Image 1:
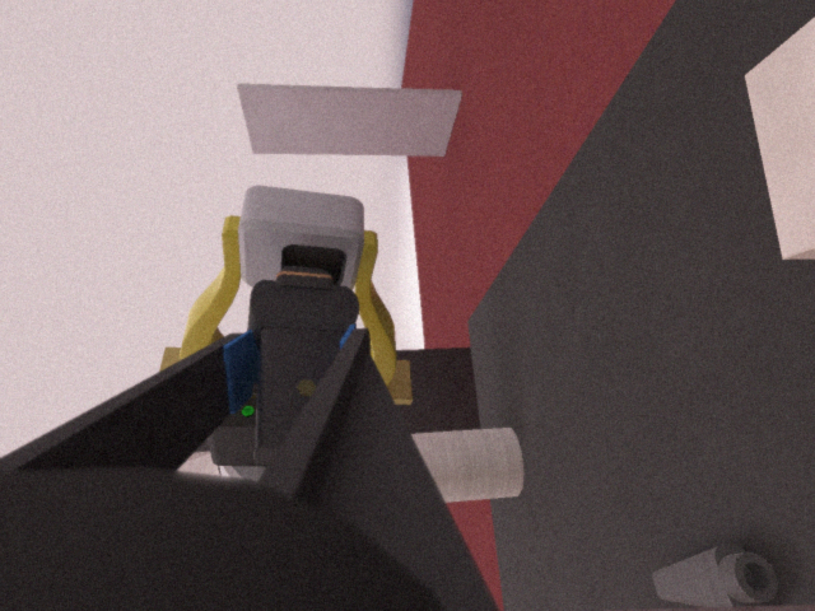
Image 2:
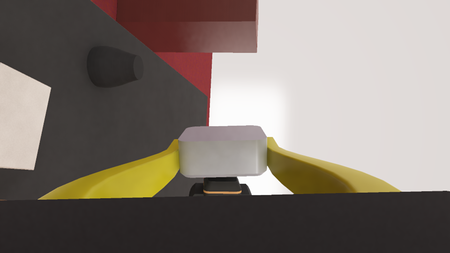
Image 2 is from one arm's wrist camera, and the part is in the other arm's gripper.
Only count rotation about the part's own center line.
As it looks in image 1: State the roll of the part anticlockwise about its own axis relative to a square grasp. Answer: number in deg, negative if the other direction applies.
-19
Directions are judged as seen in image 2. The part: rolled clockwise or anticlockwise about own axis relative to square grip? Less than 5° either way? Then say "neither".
anticlockwise
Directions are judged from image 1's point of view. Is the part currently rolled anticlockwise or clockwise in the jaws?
clockwise
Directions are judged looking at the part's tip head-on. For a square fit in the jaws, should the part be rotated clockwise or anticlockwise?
clockwise
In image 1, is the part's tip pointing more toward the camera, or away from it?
away
